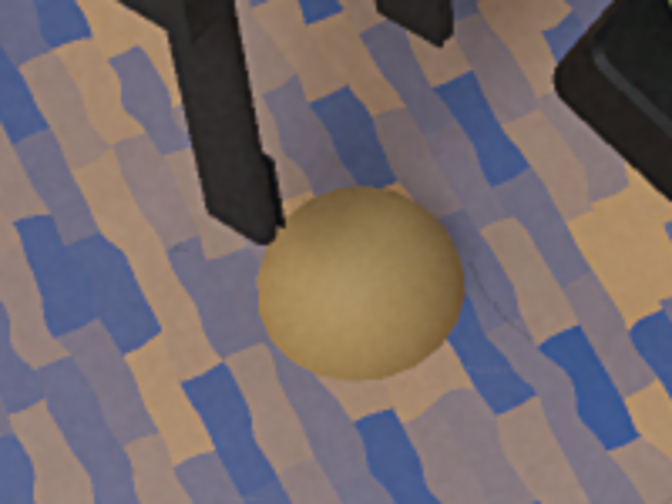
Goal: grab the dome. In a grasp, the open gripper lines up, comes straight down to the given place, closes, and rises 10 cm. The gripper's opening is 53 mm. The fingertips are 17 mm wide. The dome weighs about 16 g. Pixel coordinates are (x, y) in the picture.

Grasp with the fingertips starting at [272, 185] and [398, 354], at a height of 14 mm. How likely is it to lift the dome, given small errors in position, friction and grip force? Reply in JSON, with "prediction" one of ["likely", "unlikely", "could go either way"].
{"prediction": "could go either way"}
